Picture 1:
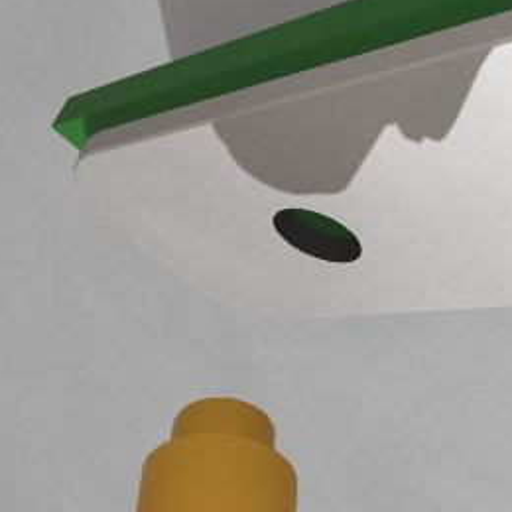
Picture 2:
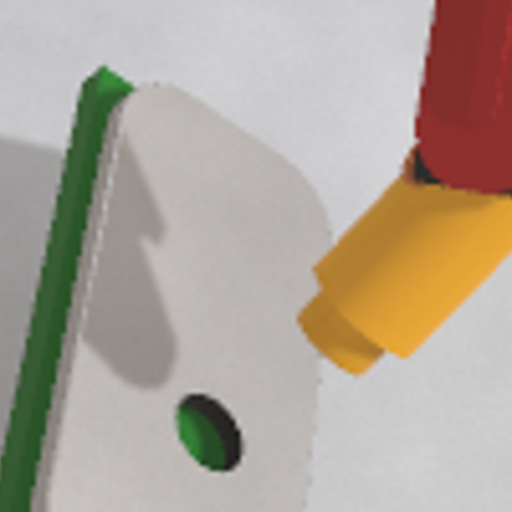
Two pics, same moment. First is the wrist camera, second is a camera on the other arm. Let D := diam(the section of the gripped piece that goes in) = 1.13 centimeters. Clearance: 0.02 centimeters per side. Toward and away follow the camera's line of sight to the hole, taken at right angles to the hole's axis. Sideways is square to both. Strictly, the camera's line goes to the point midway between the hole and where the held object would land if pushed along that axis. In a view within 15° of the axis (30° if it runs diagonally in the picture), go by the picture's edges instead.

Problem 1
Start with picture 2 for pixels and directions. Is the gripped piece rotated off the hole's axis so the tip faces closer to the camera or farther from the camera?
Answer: Closer
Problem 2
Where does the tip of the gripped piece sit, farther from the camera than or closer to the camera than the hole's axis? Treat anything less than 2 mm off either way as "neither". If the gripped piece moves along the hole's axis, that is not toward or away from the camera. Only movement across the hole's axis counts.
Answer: neither
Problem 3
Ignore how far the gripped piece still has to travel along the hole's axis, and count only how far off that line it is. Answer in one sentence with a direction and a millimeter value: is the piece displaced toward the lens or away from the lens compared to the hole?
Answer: It is displaced 1 mm toward the lens.
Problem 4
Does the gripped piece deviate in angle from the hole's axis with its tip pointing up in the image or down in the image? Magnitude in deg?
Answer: 12° down
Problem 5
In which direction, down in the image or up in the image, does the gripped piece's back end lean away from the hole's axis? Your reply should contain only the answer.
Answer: Up
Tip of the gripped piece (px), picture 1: (224, 426)
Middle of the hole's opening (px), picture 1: (316, 236)
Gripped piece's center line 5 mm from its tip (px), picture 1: (220, 468)
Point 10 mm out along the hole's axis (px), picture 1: (288, 307)
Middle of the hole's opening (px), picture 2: (209, 432)
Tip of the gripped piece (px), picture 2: (329, 344)
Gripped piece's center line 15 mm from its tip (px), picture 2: (411, 260)
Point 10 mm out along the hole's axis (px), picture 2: (257, 400)
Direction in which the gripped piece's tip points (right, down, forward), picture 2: [-0.64, 0.69, 0.33]
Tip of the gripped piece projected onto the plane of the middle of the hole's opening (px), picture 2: (200, 431)
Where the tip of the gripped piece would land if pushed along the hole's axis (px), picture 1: (305, 229)
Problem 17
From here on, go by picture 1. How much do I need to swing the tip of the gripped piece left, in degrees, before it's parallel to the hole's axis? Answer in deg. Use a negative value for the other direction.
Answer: -16
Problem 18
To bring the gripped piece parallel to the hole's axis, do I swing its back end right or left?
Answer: Left
